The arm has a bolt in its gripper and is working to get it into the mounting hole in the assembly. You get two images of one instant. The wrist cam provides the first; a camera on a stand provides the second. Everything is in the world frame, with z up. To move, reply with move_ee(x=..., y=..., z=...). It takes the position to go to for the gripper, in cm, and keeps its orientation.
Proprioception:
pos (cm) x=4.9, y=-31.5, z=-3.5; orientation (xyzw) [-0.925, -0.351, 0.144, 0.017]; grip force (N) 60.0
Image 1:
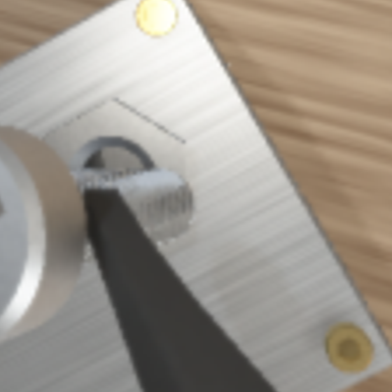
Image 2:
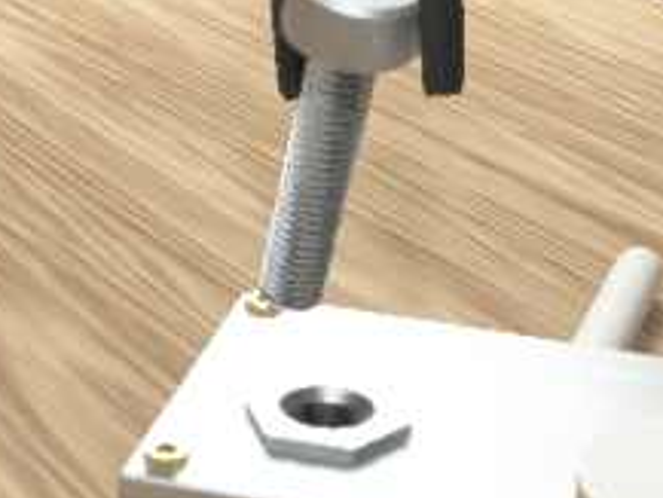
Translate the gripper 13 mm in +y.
move_ee(x=4.9, y=-30.2, z=-3.5)
